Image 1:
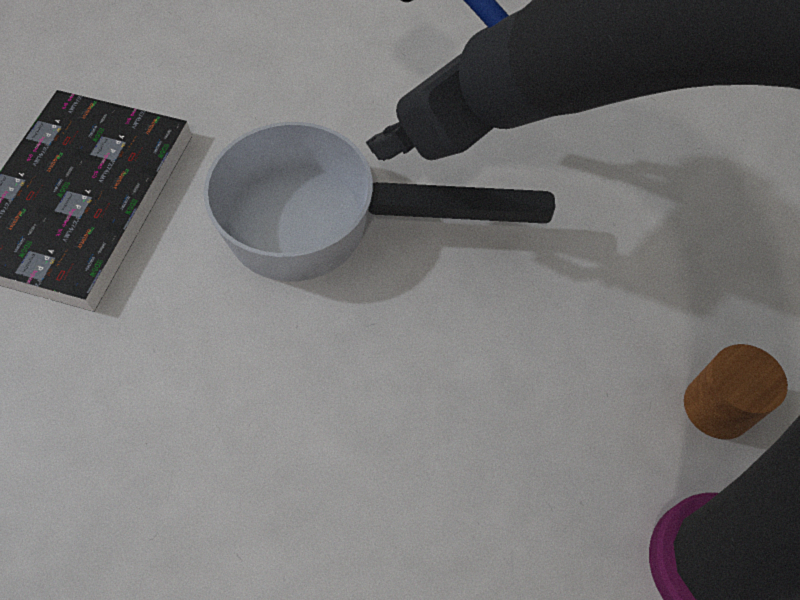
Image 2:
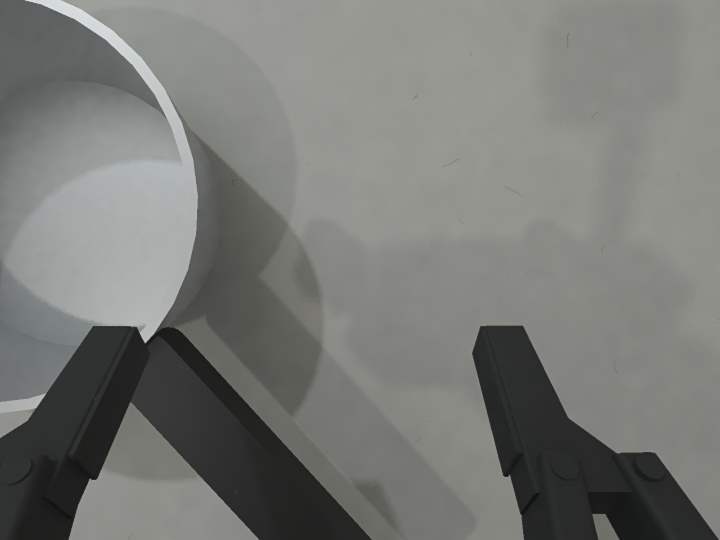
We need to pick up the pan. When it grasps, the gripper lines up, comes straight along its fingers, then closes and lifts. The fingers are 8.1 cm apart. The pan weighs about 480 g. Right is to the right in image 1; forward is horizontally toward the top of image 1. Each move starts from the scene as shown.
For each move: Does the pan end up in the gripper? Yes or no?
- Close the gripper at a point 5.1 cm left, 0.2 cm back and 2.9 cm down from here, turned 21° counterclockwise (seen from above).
No
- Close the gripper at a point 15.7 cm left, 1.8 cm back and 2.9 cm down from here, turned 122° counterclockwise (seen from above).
No
